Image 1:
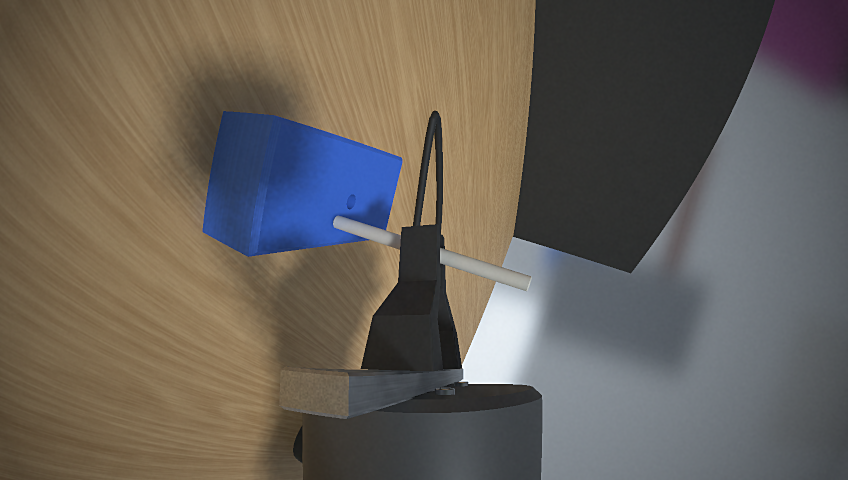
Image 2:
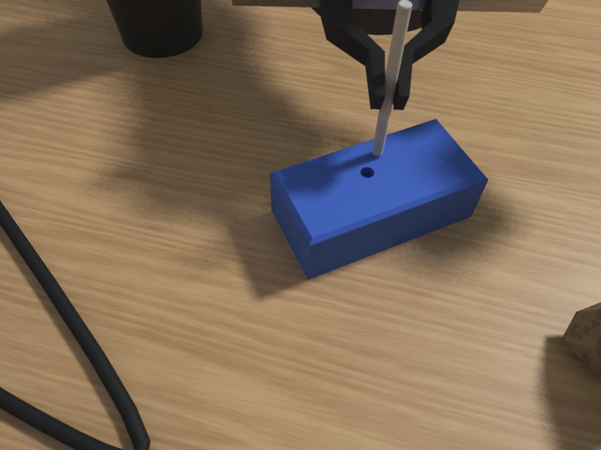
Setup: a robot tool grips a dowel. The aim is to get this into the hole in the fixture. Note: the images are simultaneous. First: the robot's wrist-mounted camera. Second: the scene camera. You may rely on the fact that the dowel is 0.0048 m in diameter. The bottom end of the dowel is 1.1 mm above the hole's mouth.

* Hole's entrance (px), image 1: (351, 201)
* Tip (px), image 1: (336, 221)
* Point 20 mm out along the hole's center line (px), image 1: (395, 214)
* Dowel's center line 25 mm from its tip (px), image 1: (395, 240)
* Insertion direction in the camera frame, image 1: [-0.90, -0.28, 0.33]
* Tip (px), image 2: (377, 152)
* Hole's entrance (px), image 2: (367, 172)
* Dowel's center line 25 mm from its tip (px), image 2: (385, 109)
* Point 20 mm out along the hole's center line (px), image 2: (373, 139)
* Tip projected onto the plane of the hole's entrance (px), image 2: (376, 154)
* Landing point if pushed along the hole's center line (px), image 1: (333, 220)

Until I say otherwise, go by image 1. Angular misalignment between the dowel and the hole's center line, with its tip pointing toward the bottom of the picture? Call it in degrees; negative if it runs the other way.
0

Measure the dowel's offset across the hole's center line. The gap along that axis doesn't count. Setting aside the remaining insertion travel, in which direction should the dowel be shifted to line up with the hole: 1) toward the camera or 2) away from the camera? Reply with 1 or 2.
2

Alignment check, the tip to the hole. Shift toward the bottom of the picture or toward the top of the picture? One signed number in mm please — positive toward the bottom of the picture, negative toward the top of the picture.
-8.8

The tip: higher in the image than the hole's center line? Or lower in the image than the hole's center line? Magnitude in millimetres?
8.8 mm lower

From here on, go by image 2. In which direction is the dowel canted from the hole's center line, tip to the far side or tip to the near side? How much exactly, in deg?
0 degrees

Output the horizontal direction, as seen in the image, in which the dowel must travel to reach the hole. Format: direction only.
left
